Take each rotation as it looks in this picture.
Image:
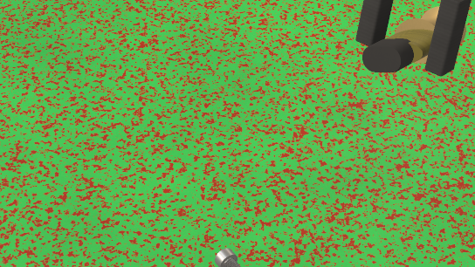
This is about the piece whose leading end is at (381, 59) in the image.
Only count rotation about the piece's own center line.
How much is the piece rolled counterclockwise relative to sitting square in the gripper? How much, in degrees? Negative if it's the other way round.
22
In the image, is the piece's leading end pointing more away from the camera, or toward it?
toward
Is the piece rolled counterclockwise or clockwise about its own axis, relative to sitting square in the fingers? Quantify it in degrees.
counterclockwise, 22 degrees
